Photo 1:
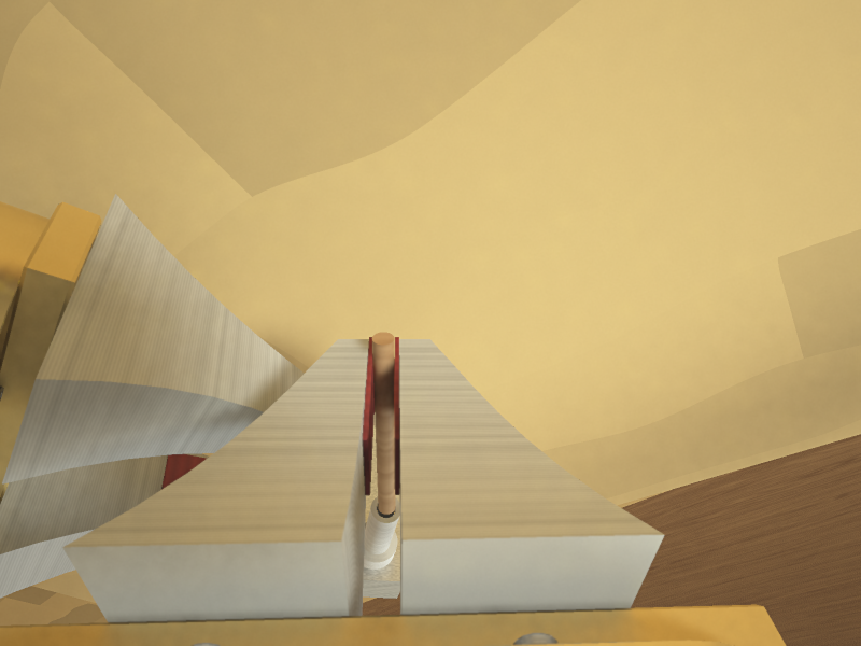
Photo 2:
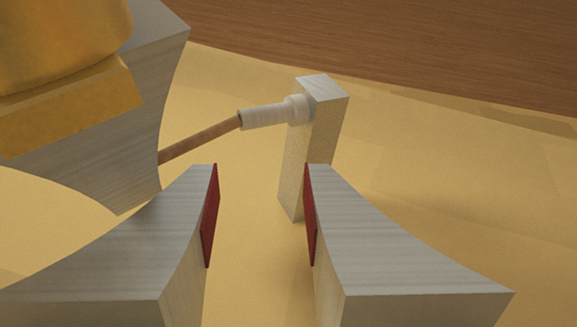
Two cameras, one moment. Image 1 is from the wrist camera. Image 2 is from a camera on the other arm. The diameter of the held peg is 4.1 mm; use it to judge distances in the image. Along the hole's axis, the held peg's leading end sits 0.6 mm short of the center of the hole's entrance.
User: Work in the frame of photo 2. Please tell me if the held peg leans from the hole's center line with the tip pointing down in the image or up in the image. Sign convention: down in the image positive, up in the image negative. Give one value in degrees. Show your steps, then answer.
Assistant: Tip at (238,120)
20 mm back along its center line: (182,147)
If it were straight, that would be at (177,131)
The difference has a component of 16.1 px down in the image
At about 3.23 px/mm, that's 16.1 / 3.23 = 5.0 mm
Its tail end leans asin(5.0 / 20) = 14° that way, so its tip points up in the image
Answer: -14
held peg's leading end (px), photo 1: (386,506)
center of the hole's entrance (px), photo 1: (386,508)
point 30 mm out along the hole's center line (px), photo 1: (406,440)
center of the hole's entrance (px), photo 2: (239,120)
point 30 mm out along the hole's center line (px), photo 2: (145,137)
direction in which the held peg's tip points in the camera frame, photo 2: [0.82, -0.45, 0.36]
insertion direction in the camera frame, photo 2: [0.89, -0.21, 0.40]
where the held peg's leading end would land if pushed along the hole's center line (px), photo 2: (239,120)
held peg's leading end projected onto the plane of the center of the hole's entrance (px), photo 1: (386,508)
